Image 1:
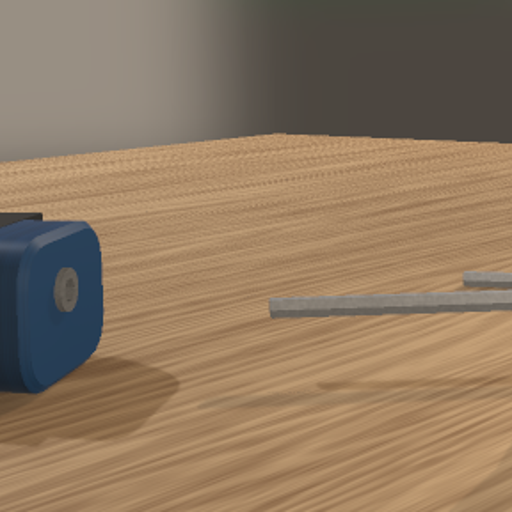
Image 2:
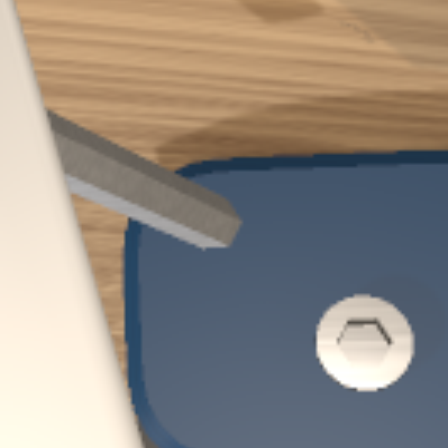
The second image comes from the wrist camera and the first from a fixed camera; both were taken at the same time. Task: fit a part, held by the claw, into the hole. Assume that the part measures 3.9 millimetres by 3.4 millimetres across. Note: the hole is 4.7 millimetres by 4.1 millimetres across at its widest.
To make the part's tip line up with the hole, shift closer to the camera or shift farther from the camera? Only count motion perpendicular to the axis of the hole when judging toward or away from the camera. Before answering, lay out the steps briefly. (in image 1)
Tip at (269, 308), hole at (69, 289)
Gap along the axis ≈ 35.1 mm
Pushed straight in, it lands at (93, 302)
Its miss has a component of 24.4 px farther from the camera
Scale that way ≈ 2.09 px/mm
Offset = 24.4 / 2.09 = 11.7 mm
Final answer: closer
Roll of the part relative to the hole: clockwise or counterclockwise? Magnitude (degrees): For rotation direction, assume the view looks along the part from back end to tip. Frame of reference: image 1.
0 degrees
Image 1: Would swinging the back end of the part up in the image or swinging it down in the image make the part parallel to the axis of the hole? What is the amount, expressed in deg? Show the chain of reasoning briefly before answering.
Tip at (269, 308)
30 mm back along its center line: (431, 302)
If it were straight, that would be at (434, 313)
The difference has a component of 10.2 px up in the image
At about 5.61 px/mm, that's 10.2 / 5.61 = 1.8 mm
Its back end leans asin(1.8 / 30) = 3° that way, so its tip points down in the image
Final answer: 3 degrees down
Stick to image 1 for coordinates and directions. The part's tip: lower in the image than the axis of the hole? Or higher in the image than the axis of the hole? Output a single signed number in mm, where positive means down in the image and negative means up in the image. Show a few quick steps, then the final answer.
Tip at (269, 308), hole at (69, 289)
Gap along the axis ≈ 35.1 mm
Pushed straight in, it lands at (93, 302)
Its miss has a component of 12.4 px down in the image
Scale that way ≈ 5.37 px/mm
Offset = 12.4 / 5.37 = 2.3 mm
Final answer: 2.3
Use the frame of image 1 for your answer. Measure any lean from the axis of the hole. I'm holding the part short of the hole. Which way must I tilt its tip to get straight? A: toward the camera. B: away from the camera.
B
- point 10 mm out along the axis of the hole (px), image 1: (120, 291)
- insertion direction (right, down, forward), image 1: [-0.96, 0.03, 0.28]
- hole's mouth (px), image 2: (364, 342)
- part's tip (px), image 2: (216, 224)
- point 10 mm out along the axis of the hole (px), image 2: (367, 329)
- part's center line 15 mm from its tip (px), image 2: (144, 191)
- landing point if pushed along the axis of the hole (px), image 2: (231, 288)
